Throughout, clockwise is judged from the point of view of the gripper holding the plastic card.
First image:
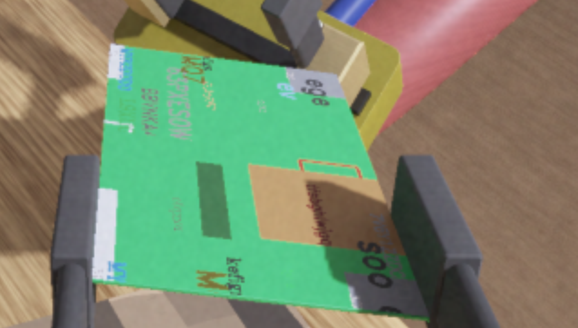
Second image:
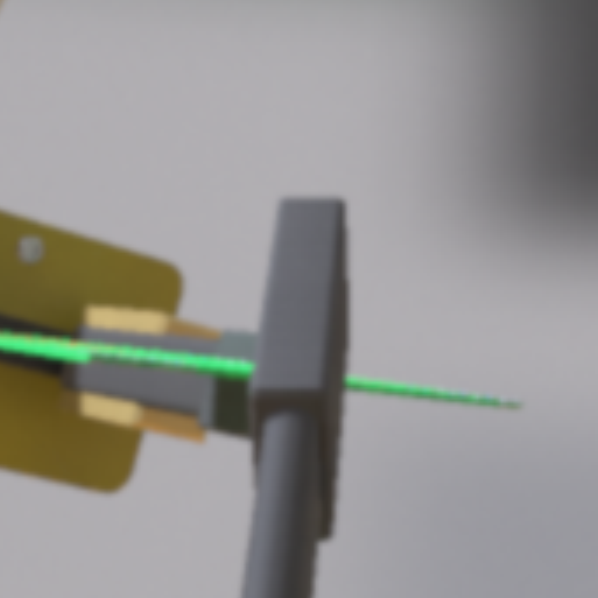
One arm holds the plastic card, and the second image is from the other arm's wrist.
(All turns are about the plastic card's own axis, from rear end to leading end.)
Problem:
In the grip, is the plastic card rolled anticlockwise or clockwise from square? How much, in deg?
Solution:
clockwise, 8°
